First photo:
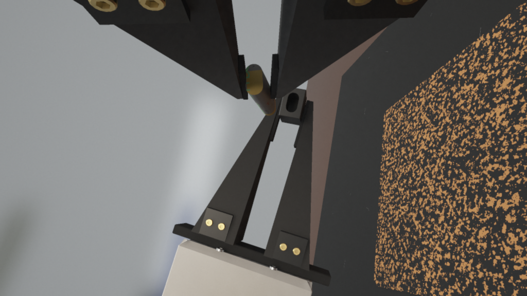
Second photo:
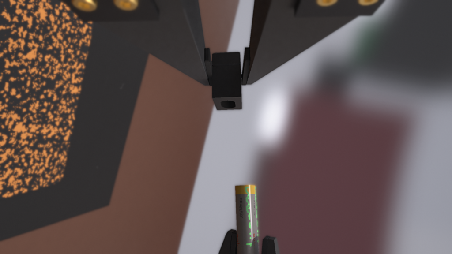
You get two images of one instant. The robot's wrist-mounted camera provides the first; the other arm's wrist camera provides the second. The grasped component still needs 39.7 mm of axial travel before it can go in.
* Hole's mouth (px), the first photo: (292, 102)
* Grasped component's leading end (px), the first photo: (268, 103)
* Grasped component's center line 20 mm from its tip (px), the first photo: (262, 92)
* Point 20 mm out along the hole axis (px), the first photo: (290, 93)
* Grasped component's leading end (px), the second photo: (245, 185)
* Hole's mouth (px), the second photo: (228, 104)
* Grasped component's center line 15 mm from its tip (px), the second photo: (247, 223)
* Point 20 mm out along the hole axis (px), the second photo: (228, 144)
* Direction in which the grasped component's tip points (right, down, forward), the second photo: [-0.03, -0.97, 0.25]
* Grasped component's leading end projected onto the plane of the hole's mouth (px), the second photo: (242, 95)
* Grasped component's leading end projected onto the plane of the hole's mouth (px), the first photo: (276, 119)
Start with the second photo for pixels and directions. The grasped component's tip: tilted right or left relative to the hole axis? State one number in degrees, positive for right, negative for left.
-1
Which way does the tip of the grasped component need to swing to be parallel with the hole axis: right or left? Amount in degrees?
1° right
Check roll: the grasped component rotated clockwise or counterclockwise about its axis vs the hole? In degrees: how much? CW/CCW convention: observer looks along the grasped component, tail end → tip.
16° counterclockwise
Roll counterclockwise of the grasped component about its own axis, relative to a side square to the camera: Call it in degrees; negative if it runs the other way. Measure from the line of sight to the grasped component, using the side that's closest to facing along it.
+16
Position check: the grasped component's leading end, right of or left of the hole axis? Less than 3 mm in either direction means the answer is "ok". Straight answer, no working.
Right
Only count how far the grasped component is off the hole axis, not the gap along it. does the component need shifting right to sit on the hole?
no
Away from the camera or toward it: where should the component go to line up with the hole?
Away from it
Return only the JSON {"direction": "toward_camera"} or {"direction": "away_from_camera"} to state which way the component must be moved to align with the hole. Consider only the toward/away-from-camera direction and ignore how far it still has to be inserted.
{"direction": "away_from_camera"}
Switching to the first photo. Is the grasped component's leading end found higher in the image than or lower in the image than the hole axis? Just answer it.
Lower
